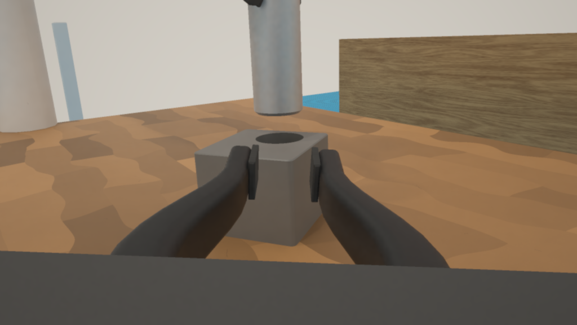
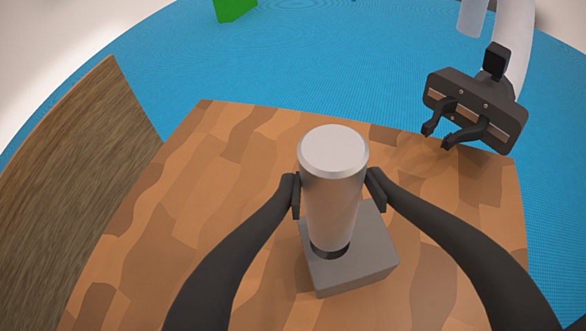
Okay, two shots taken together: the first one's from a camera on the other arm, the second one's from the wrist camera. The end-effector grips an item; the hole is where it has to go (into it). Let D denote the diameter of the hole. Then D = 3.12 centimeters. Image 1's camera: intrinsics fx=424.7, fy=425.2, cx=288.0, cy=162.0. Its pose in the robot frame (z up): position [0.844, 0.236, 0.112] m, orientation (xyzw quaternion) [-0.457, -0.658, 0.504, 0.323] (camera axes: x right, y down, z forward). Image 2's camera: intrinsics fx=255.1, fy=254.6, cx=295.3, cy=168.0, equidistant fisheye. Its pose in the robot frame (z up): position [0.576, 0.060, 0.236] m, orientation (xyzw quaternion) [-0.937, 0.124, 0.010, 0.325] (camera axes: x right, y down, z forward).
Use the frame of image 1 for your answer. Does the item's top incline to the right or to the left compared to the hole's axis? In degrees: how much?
0°
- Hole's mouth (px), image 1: (279, 137)
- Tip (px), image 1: (278, 112)
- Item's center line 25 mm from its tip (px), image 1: (276, 72)
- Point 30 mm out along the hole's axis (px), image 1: (277, 91)
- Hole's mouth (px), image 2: (329, 240)
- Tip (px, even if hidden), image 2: (330, 232)
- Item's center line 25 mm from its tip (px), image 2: (331, 216)
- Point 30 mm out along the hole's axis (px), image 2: (330, 224)
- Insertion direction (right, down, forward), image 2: [0.10, 0.61, 0.79]
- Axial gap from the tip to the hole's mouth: 16.6 mm
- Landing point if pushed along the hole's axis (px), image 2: (329, 240)
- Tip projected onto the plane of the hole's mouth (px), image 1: (279, 137)
